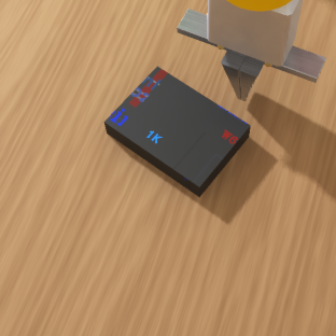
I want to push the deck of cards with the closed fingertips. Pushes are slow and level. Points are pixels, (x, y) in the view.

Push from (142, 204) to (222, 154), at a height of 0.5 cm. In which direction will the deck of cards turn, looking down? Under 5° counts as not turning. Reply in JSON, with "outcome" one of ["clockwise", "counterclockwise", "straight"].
{"outcome": "counterclockwise"}
